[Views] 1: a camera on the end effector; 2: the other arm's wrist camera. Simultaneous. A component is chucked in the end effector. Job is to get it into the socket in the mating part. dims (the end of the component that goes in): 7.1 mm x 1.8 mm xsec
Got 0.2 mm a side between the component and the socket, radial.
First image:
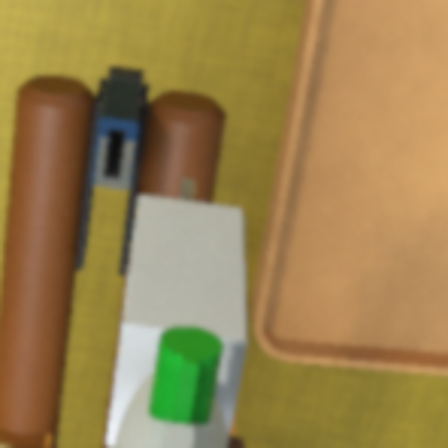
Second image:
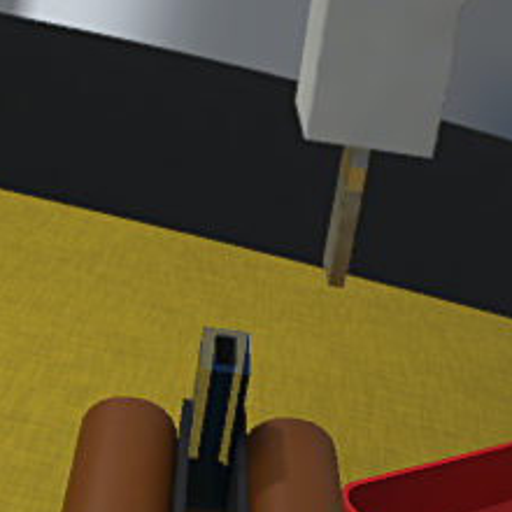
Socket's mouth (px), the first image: (114, 154)
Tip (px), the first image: (185, 200)
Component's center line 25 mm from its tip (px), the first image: (181, 283)
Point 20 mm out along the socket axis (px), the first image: (106, 211)
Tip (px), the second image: (333, 275)
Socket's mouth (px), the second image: (225, 349)
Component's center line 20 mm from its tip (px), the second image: (364, 105)
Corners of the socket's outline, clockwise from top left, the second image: (216, 333), (235, 336), (235, 366), (215, 363)
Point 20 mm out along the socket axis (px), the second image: (251, 189)
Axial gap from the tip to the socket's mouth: 11.5 mm
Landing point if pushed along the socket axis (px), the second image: (314, 364)
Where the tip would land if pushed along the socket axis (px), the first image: (186, 168)

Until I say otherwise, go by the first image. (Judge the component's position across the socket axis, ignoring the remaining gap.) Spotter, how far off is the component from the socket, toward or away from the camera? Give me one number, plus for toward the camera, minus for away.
-1.2 mm

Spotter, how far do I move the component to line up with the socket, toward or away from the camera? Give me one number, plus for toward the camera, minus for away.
+1.2 mm

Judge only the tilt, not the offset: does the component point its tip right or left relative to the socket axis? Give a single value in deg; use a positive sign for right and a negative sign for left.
0

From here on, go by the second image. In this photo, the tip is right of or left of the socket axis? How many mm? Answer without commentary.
Right, 10.7 mm

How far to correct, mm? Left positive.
10.7 mm

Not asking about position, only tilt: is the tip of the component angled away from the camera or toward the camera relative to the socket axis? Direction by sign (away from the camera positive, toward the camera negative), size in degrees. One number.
0
